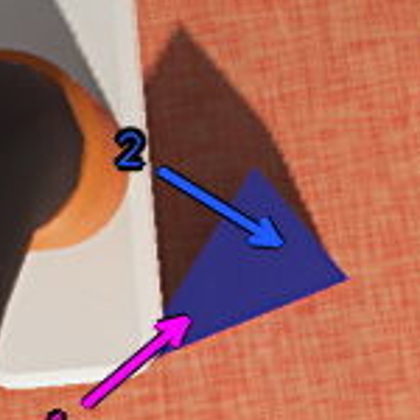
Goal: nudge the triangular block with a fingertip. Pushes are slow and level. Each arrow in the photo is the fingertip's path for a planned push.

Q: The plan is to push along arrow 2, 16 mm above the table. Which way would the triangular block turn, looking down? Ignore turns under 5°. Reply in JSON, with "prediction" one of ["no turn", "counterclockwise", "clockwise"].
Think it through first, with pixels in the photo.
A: The push goes from [162, 171] to [277, 242].
In the photo, it goes mostly right.
The center of mass is at [244, 269].
The push's line passes above the center of mass.
Pushing right, above the center of mass, turns it clockwise.
Answer: {"prediction": "clockwise"}
